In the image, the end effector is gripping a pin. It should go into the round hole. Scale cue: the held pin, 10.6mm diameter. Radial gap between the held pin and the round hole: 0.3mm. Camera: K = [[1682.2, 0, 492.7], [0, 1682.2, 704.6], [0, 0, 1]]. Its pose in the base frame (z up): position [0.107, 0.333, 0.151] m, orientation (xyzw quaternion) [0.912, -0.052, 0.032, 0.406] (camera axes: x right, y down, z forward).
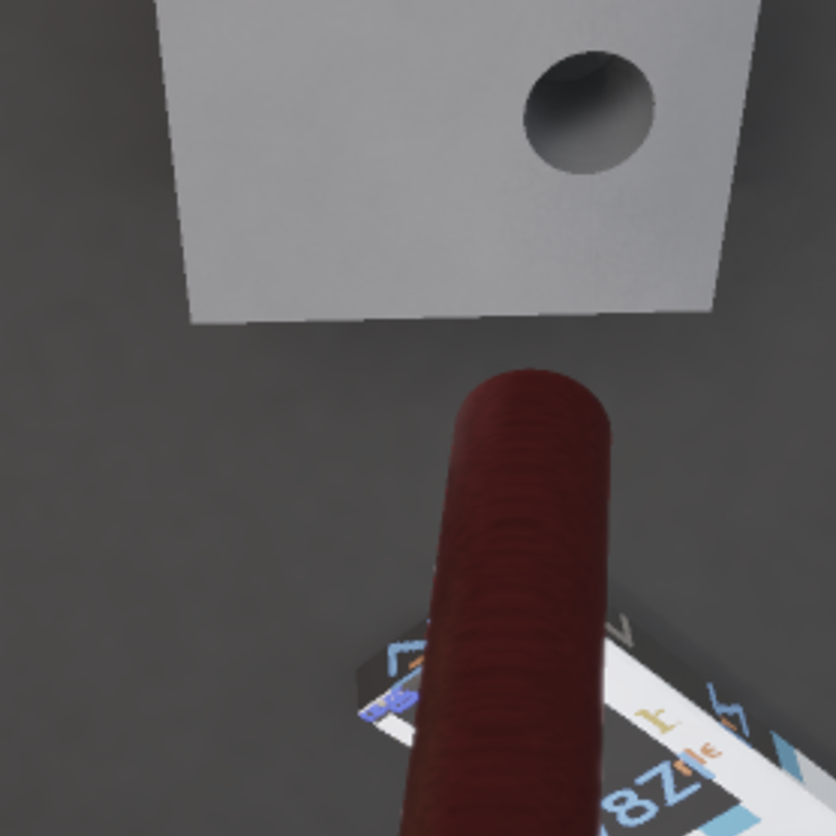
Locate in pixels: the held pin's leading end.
[532, 434]
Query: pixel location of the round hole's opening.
[589, 114]
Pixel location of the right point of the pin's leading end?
[609, 423]
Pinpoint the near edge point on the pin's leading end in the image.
[516, 369]
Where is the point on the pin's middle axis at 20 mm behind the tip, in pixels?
[516, 640]
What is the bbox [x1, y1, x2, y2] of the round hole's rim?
[523, 51, 654, 174]
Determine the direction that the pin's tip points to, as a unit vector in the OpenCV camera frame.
[0.07, -0.72, 0.70]
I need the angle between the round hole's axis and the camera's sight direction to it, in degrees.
30
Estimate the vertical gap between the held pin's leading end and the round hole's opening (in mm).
42
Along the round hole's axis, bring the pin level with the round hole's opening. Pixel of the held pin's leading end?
[474, 118]
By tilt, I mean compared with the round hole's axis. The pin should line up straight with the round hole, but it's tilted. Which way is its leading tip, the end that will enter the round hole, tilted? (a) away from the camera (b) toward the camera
a
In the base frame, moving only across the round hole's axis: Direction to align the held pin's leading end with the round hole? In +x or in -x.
+x
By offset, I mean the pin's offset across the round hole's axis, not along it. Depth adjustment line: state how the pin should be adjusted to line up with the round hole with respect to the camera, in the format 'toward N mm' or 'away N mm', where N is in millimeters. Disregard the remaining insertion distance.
away 2 mm
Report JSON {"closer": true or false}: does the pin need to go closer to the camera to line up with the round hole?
{"closer": false}
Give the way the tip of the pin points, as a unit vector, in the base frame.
[0.16, -0.05, -0.99]
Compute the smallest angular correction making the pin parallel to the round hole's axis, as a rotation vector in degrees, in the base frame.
[3, 9, 0]
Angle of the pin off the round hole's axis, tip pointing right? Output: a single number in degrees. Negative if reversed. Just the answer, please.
9
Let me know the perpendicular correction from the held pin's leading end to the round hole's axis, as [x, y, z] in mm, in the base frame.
[9.7, -0.9, 0.0]
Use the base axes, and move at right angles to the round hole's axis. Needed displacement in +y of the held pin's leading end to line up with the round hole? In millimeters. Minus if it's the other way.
-1
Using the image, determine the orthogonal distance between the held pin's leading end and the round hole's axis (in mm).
10
